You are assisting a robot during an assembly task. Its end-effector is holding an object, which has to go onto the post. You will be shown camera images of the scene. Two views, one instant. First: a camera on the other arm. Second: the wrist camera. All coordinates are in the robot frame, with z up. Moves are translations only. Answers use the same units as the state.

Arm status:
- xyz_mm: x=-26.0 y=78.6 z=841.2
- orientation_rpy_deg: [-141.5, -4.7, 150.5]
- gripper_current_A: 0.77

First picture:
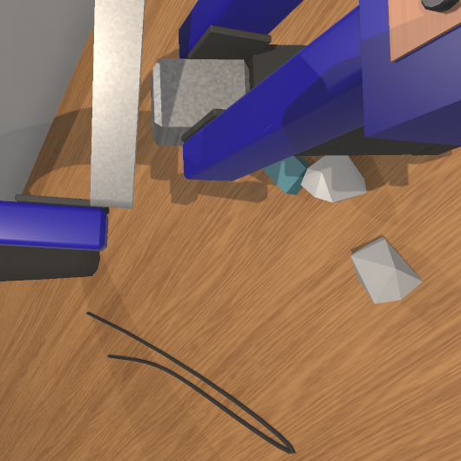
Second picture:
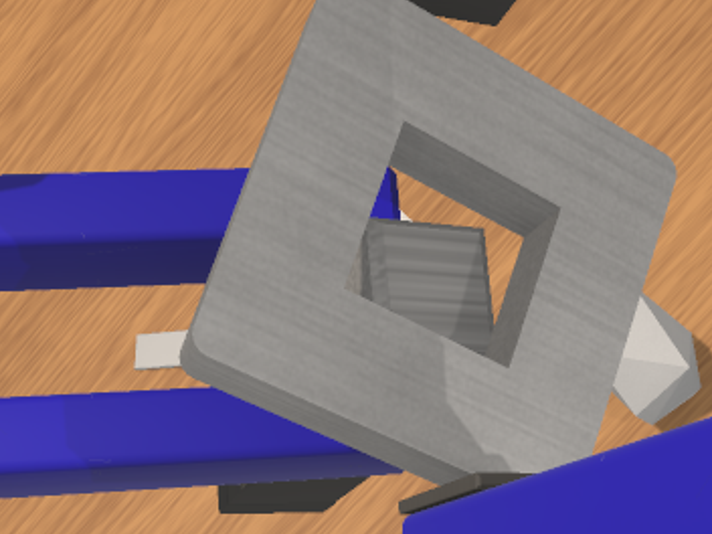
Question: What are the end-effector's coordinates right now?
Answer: x=-26.0 y=78.6 z=841.2
